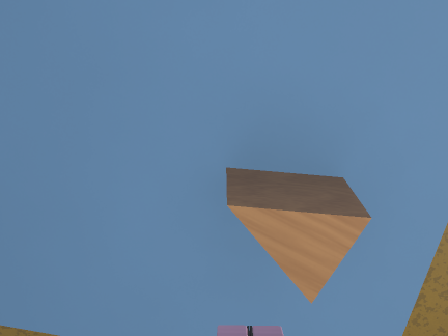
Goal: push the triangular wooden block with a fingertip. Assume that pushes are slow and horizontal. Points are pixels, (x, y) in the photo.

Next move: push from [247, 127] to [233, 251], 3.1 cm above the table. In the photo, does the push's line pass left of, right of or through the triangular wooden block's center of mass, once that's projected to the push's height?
Left of it

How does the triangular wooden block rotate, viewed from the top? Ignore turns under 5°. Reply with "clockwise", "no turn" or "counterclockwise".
counterclockwise
